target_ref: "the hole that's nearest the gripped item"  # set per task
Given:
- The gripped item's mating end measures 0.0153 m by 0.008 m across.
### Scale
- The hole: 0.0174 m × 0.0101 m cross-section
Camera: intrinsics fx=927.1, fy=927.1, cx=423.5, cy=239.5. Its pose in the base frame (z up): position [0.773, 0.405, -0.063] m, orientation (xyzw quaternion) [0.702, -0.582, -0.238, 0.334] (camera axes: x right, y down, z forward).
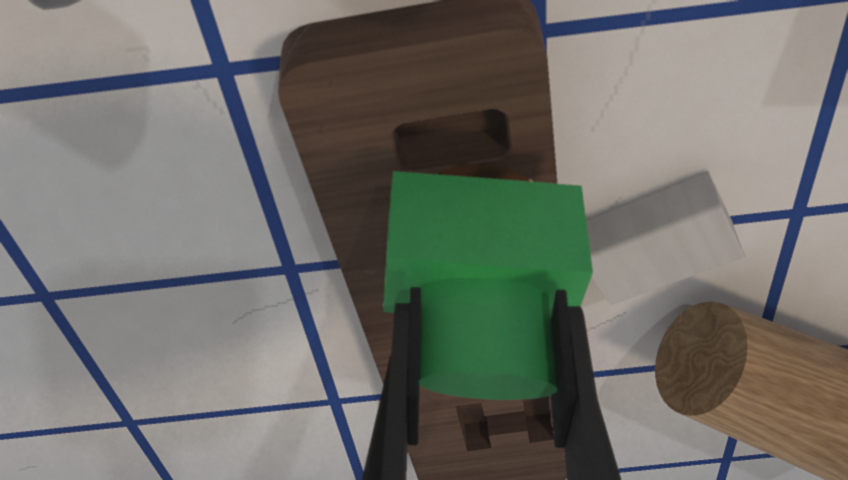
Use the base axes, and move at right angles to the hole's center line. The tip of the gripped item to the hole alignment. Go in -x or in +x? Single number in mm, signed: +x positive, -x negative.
+5.0
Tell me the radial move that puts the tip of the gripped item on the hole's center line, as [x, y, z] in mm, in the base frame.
[5.0, 5.9, 0.0]
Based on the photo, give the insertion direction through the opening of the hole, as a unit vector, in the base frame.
[0.00, 0.00, -1.00]
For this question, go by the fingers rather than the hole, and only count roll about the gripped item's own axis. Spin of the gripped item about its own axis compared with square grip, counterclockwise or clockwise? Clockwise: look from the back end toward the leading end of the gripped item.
clockwise
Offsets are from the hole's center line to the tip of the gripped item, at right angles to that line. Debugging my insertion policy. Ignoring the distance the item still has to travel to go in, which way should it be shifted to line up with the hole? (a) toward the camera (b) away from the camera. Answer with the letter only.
a
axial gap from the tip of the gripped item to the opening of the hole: 1.0 mm
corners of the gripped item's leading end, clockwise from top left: (458, 162), (506, 166), (503, 184), (455, 180)
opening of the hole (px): (452, 142)
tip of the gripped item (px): (481, 173)
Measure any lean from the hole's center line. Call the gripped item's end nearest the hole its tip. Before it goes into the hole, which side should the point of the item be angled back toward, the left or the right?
It should be angled back toward the left.
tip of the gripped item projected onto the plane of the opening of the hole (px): (480, 169)
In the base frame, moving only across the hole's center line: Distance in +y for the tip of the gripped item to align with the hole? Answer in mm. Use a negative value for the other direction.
+5.9
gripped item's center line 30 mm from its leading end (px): (486, 328)
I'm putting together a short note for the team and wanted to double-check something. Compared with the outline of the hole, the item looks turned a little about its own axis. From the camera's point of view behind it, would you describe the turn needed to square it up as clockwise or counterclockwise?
Counterclockwise
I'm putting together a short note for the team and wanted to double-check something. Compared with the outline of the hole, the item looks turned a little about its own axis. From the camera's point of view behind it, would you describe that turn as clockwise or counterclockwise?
Clockwise
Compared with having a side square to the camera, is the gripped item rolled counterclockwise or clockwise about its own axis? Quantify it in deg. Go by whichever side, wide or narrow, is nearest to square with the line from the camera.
clockwise, 9.1°
